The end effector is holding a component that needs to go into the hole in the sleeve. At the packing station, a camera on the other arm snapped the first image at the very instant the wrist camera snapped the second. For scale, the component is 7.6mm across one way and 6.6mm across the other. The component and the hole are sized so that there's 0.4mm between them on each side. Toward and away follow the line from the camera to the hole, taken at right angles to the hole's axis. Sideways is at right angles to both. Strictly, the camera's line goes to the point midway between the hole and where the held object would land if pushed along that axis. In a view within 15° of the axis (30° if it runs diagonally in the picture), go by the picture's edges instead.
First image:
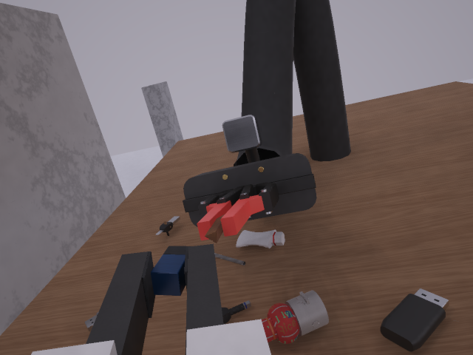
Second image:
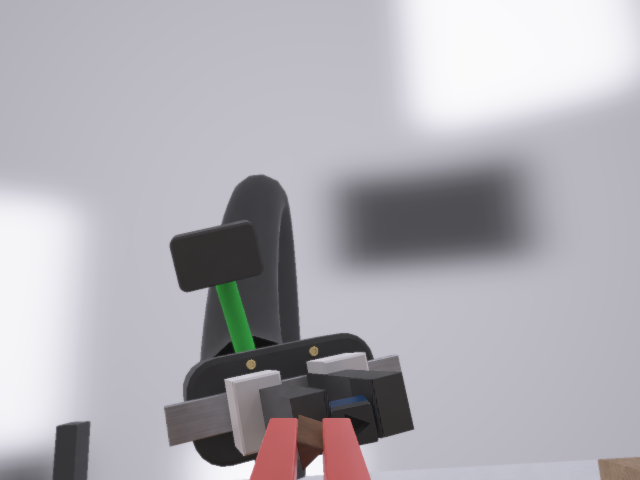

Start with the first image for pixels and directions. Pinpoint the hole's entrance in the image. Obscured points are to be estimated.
(181, 256)
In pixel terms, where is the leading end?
(212, 236)
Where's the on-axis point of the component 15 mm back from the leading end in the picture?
(218, 226)
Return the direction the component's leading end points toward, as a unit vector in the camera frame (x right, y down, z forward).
[-0.17, 0.23, -0.96]
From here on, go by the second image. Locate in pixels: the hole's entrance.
(354, 426)
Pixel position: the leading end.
(308, 425)
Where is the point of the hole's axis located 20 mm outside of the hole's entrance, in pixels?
(360, 439)
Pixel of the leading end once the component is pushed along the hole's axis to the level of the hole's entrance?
(308, 418)
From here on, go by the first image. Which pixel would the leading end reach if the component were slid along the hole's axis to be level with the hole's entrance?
(207, 248)
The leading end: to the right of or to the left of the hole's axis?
Right
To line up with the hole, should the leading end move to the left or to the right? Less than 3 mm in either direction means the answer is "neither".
Left
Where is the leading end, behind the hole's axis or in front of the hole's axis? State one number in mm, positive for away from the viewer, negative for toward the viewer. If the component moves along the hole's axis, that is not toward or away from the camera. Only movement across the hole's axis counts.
-11.4
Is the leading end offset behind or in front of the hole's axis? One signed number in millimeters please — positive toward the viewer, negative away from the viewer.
11.4
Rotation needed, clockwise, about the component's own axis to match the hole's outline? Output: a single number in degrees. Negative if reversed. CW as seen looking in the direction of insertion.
2
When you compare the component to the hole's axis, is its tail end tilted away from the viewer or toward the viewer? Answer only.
Away
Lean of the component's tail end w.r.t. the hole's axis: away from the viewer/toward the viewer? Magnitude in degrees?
3° away
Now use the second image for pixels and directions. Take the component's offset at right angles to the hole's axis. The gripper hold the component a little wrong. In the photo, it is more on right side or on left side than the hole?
Left side
